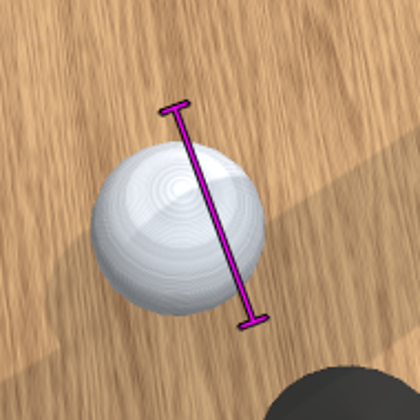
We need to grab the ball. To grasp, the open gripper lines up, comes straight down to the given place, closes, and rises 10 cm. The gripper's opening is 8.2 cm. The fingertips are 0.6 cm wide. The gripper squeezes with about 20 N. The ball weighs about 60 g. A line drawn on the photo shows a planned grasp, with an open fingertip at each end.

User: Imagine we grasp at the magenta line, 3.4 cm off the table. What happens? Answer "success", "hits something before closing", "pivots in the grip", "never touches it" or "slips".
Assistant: success
